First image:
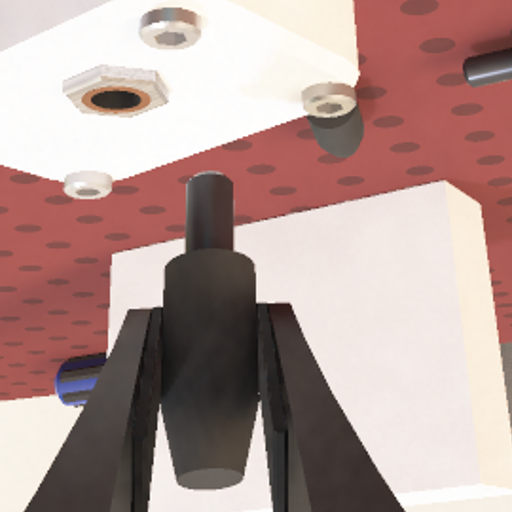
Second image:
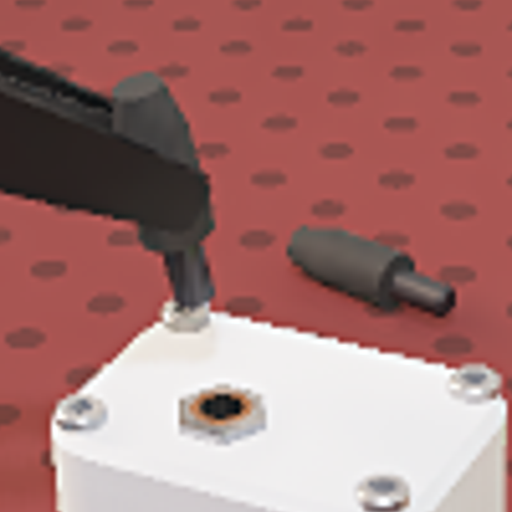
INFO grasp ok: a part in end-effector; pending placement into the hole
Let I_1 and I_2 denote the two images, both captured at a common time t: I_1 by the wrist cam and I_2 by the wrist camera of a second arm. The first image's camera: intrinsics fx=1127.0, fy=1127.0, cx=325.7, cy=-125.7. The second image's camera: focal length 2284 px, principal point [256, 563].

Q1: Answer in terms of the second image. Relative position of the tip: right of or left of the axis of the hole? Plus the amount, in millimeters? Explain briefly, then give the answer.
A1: Tip at [196, 301], hole at [221, 407]
Gap along the axis ≈ 9.8 mm
Pushed straight in, it lands at [200, 365]
Its miss has a component of 18.7 px left
Scale that way ≈ 7.56 px/mm
Offset = 18.7 / 7.56 = 2.5 mm
Answer: left, 2.5 mm
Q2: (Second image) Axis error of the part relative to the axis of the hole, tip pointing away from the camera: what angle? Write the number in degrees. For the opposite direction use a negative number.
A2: 3
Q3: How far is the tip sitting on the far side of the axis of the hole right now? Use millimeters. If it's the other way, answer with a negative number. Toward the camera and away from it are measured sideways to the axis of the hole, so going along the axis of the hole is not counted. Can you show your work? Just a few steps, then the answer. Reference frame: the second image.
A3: The second image: tip at [196, 301], hole at [221, 407]
The first image: tip at [209, 179], hole at [116, 99]
Let g be the gap along the axis, d the offset away from the second image's camera, and s the offset to the right in the second image
s ≈ -2.5 mm
In the second image it looks 14.0 mm out along the axis: 0.85 g + 0.53 d = 14.0
In the first image it looks 11.1 mm across the axis (right is positive): 0.98 d - 0.21 s = 11.1
Solving: g = 9.7 mm, d = 10.8 mm
Answer: 10.8
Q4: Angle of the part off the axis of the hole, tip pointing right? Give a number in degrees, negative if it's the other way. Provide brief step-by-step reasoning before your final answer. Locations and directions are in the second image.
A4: Tip at [196, 301]
30 mm back along its center line: [141, 101]
If it were straight, that would be at [184, 89]
The difference has a component of 43.7 px left
At about 8.09 px/mm, that's 43.7 / 8.09 = 5.4 mm
Its rear end leans asin(5.4 / 30) = 10° that way, so its tip points right
Answer: 10
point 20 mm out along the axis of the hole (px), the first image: [108, 271]
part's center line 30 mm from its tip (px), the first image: [210, 455]
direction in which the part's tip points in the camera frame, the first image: [-0.07, -0.71, 0.70]
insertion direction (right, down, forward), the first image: [-0.06, -0.83, 0.55]
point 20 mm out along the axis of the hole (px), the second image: [214, 272]
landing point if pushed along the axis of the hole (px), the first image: [209, 100]
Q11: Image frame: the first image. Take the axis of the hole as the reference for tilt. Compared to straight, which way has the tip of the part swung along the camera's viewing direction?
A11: Away from the camera
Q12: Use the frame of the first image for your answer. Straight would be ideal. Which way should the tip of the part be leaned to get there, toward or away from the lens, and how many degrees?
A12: Toward the lens, 11°
